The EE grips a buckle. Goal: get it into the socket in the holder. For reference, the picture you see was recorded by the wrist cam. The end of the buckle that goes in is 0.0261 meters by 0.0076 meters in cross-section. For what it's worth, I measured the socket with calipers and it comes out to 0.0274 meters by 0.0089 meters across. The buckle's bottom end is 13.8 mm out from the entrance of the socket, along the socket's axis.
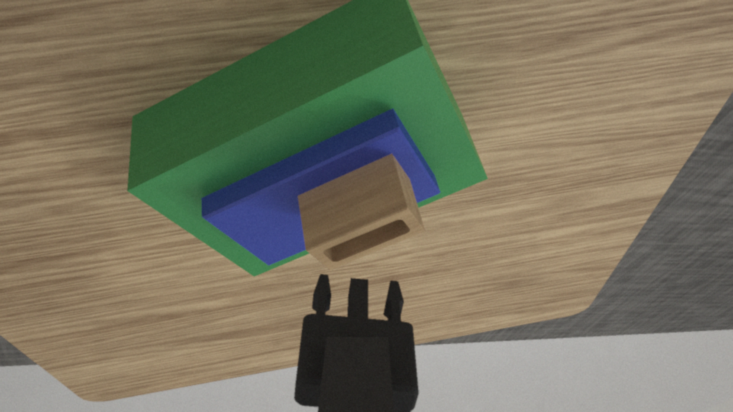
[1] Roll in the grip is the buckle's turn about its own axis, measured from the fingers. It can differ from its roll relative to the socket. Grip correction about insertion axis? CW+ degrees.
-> -7°
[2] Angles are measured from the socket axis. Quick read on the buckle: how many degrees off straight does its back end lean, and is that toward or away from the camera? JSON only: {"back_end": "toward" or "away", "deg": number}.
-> {"back_end": "toward", "deg": 19}
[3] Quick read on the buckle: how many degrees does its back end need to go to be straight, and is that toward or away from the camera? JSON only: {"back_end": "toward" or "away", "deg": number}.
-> {"back_end": "away", "deg": 19}
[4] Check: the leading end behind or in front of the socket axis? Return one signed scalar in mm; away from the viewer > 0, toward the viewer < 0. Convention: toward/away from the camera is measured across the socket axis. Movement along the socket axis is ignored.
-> 1.9
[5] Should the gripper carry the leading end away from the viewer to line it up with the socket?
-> No
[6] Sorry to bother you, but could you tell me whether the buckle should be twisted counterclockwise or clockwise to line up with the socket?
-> Counterclockwise
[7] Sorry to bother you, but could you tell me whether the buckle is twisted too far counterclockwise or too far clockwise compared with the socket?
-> Clockwise
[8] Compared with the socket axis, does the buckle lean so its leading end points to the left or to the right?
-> Right
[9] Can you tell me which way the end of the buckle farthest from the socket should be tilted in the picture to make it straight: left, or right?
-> Right
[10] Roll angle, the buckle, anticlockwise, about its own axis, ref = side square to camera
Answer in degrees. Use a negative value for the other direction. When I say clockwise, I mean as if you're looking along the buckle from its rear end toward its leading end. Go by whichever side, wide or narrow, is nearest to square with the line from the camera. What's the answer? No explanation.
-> -6
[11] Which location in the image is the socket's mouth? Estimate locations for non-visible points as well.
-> [366, 241]
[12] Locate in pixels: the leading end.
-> [358, 286]
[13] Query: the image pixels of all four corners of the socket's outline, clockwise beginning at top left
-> [320, 251], [401, 218], [411, 231], [334, 263]
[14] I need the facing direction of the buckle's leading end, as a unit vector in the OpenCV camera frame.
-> [0.00, -0.58, 0.81]
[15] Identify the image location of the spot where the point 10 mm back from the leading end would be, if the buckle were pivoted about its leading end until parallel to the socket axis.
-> [364, 317]
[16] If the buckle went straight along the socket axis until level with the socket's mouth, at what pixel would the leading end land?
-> [350, 248]
